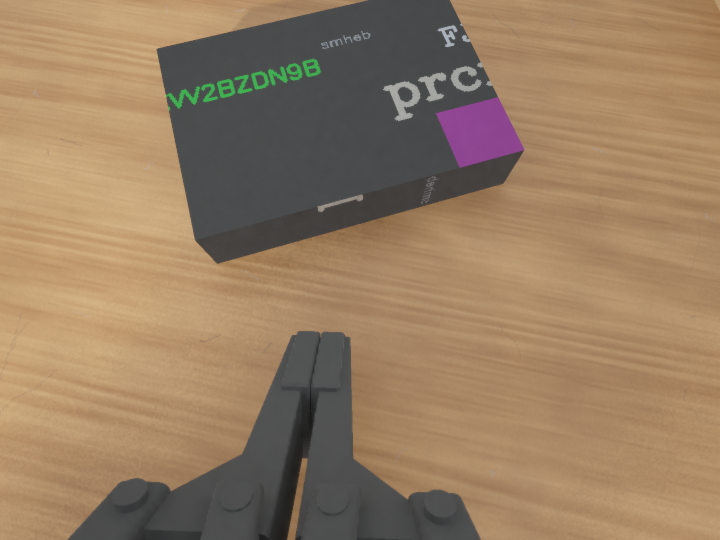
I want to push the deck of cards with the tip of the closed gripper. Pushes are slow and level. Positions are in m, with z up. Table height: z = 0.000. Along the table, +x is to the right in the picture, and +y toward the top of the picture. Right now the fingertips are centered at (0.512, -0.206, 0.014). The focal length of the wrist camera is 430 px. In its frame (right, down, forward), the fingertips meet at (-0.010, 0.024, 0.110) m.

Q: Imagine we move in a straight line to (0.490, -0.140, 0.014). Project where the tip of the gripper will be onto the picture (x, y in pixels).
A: (256, 143)

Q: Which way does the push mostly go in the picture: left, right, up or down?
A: up

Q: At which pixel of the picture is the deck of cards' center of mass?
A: (334, 117)

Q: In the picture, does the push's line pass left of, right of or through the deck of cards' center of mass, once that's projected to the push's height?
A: Left of it

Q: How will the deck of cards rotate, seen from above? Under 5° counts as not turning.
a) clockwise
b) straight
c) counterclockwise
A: a

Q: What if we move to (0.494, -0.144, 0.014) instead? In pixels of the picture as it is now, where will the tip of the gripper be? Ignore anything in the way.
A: (265, 153)

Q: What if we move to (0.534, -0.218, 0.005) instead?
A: (403, 411)

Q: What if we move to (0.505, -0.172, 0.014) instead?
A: (300, 242)

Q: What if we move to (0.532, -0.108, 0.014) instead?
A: (390, 60)
